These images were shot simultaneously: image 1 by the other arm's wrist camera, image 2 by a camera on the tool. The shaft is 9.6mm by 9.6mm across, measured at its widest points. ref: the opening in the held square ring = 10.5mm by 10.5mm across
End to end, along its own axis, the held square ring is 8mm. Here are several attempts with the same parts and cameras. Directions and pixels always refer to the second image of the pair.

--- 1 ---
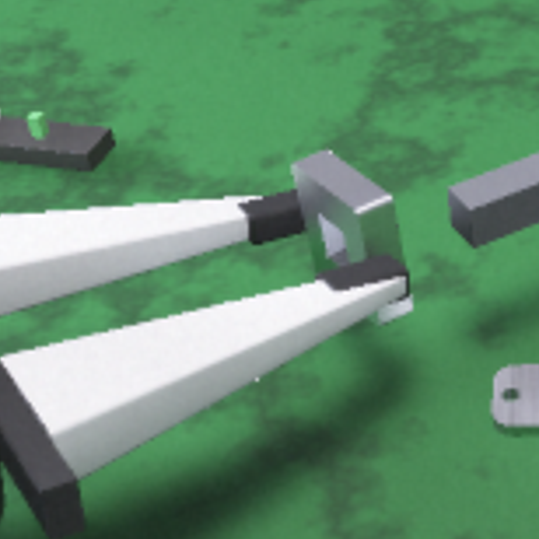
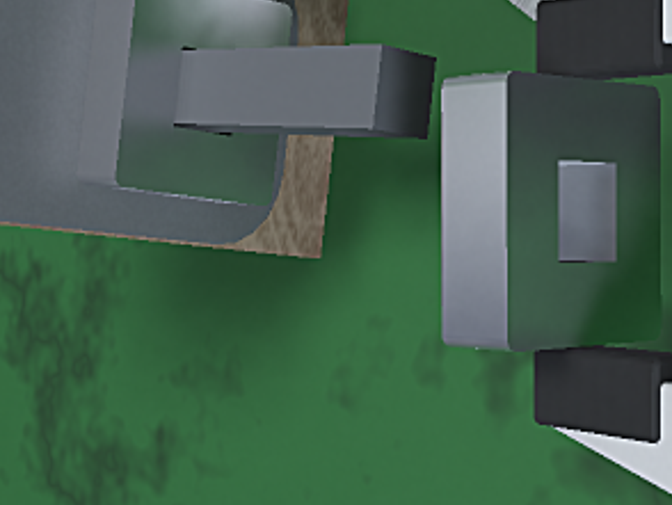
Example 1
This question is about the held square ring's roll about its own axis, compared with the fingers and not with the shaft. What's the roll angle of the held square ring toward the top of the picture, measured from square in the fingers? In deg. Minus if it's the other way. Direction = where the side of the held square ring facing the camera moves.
+0.1

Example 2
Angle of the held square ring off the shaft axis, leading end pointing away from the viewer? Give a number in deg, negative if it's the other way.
-0.7

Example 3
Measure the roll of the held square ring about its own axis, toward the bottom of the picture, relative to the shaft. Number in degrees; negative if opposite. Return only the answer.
+4.9
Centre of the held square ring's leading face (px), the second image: x=521, y=212
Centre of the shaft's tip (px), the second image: x=405, y=92

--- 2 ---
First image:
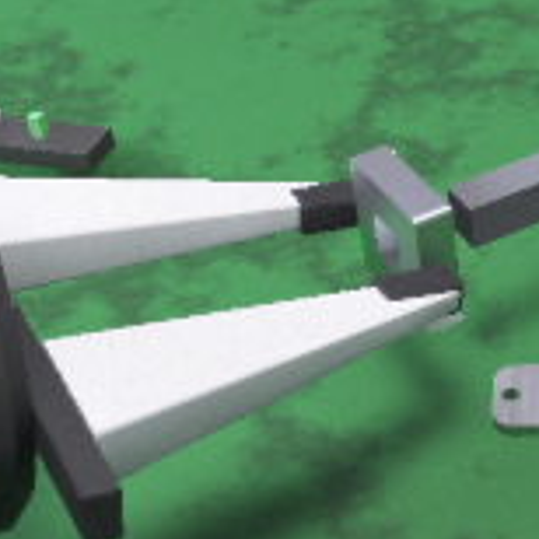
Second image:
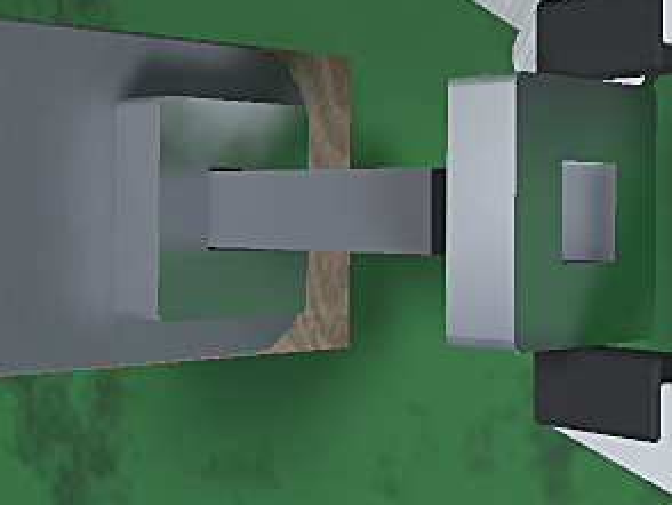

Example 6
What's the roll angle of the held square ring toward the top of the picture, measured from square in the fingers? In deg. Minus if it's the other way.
0.0

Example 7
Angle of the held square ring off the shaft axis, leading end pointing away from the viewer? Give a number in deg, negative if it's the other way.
0.0

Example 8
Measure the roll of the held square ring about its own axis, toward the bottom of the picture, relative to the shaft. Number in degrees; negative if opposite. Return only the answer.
0.0
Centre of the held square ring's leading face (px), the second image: x=520, y=211
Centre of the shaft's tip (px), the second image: x=456, y=211

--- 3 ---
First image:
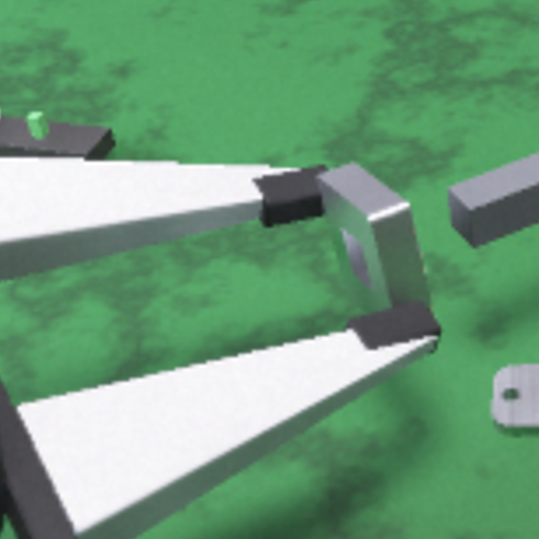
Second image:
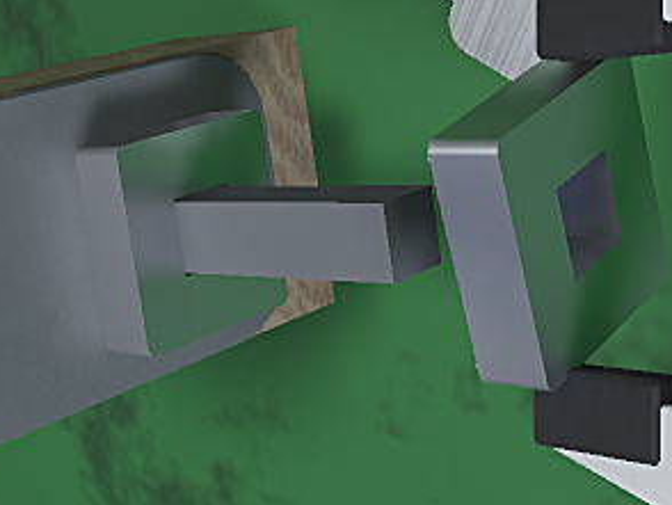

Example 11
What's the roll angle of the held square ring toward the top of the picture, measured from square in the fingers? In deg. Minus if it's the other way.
-24.8

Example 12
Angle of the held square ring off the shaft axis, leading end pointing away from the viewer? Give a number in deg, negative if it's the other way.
-1.3

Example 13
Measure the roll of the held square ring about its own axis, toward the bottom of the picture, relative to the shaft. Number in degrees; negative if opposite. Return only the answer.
+11.4
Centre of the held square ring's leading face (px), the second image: x=520, y=212
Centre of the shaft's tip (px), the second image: x=413, y=233
